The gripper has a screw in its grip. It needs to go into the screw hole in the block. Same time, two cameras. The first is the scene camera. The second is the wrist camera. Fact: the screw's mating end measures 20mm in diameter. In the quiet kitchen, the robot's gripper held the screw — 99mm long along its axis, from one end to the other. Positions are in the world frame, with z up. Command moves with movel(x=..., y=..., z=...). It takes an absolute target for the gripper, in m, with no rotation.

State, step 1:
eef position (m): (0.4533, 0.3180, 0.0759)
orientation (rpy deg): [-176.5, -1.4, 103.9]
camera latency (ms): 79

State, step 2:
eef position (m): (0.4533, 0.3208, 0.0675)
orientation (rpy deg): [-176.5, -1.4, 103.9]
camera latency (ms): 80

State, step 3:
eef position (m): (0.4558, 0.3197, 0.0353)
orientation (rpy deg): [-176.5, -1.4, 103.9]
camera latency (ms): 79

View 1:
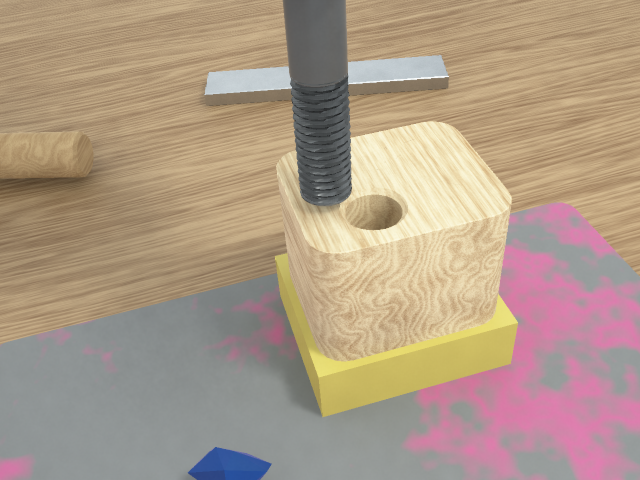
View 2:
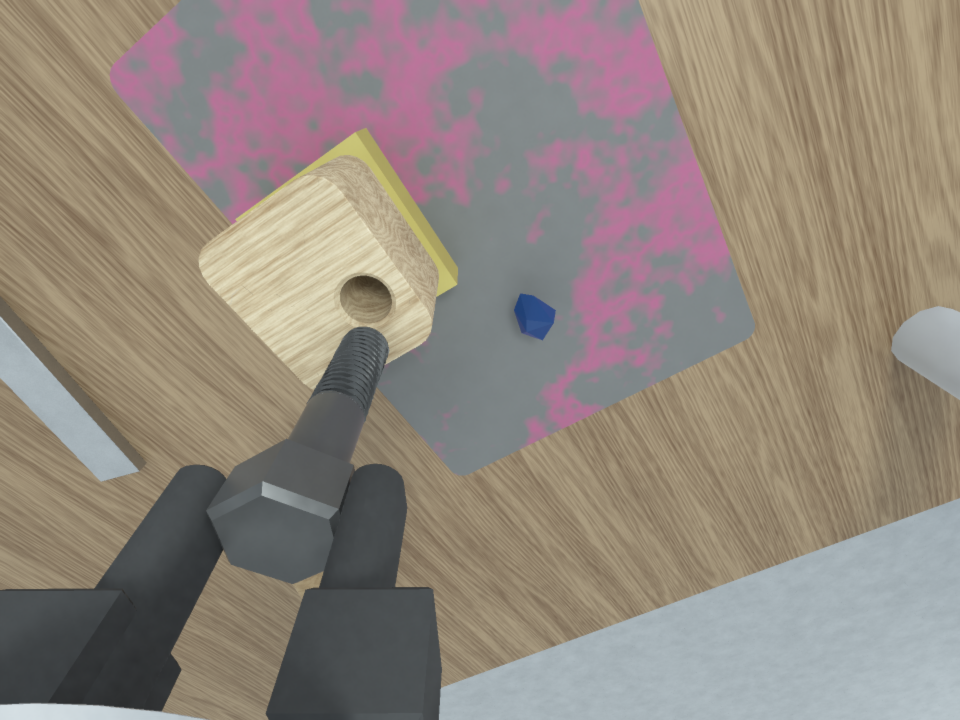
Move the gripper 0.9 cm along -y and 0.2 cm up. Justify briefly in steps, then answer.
Now at (0.4558, 0.3197, 0.0353)
Move by (0.0000, -0.0090, 0.0020)
x: 0.4558 + 0.0000 = 0.4558
y: 0.3197 - 0.0090 = 0.3107
z: 0.0353 + 0.0020 = 0.0373
=> movel(x=0.4558, y=0.3107, z=0.0373)
